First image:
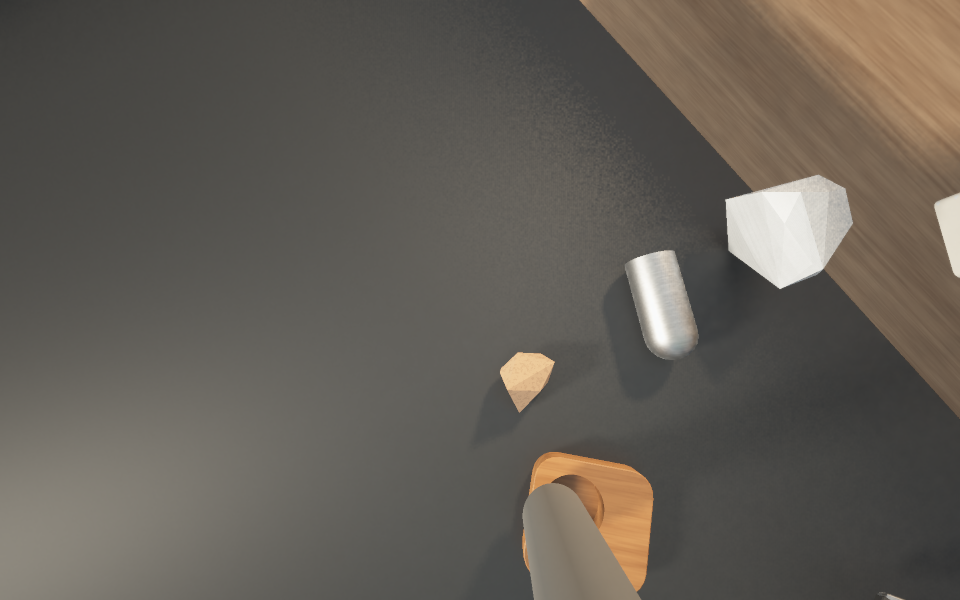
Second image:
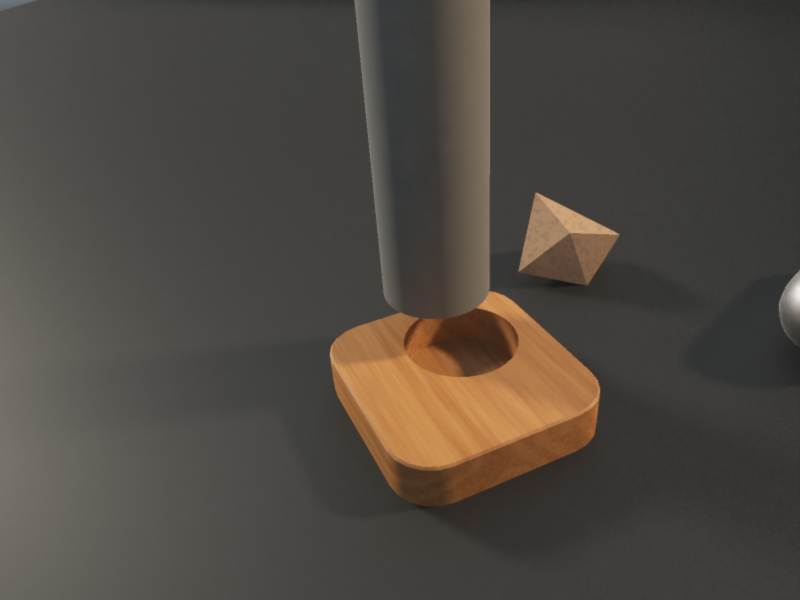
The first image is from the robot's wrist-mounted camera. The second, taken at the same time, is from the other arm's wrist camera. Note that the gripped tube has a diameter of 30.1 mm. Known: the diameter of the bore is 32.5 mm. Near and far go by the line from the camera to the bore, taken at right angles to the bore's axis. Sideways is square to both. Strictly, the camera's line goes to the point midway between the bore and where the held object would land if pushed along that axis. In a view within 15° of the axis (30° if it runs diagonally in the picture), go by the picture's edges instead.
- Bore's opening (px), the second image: (460, 339)
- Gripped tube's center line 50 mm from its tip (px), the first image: (573, 571)
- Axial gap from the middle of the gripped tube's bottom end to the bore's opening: 12 mm
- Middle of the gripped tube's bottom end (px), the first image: (553, 516)
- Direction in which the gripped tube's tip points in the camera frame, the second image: [0.07, 0.82, 0.56]
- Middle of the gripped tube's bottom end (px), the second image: (436, 288)
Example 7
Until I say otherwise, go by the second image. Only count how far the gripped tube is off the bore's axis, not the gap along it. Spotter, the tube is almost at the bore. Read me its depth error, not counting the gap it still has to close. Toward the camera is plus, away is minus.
-9 mm
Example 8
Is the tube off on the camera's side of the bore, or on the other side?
the other side
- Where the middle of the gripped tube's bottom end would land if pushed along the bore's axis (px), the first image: (550, 507)
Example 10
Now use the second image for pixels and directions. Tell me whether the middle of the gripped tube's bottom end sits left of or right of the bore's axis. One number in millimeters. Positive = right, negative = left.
-6
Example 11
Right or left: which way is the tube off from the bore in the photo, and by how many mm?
Left, 6 mm
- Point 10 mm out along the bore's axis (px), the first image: (576, 515)
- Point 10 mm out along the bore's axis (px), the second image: (460, 310)
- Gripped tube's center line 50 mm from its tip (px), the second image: (428, 118)
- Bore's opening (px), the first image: (572, 508)
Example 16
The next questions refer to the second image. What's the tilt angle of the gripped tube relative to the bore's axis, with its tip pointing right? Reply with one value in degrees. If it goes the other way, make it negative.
0
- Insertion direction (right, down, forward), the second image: [0.07, 0.82, 0.56]
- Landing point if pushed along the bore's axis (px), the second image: (437, 321)
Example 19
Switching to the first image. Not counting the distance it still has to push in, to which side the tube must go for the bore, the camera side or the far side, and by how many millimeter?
To the far side, 5 mm.
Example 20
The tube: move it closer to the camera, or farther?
Farther
